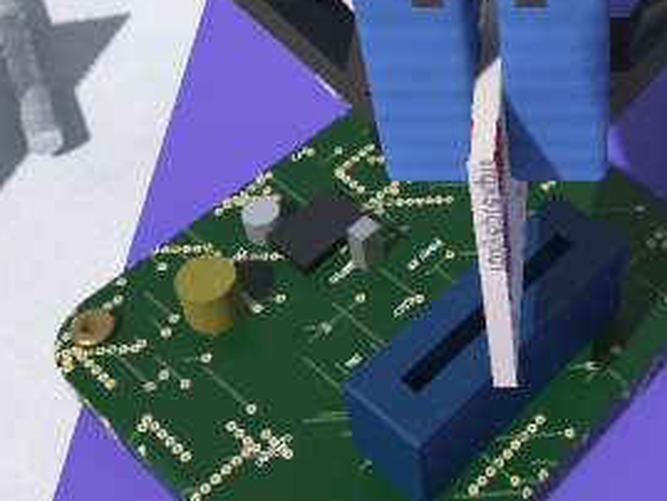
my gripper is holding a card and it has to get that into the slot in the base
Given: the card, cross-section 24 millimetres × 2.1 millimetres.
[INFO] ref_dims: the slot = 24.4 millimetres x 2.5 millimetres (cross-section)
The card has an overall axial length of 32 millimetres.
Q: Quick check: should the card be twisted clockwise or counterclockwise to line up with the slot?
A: clockwise

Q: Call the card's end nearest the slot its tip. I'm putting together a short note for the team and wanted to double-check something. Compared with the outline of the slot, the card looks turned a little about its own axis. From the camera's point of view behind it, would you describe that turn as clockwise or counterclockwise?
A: Counterclockwise

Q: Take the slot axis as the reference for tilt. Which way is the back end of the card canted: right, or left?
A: It's canted left.

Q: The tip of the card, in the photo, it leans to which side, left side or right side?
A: right

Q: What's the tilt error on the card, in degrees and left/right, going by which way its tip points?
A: 2° right

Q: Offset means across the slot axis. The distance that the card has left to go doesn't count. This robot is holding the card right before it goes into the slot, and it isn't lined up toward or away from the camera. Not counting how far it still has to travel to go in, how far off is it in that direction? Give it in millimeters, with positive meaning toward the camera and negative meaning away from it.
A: +1.6 mm

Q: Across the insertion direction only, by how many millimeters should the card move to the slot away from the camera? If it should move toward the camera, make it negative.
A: +1.6 mm

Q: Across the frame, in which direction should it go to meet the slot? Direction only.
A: left

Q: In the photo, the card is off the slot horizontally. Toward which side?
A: The right side
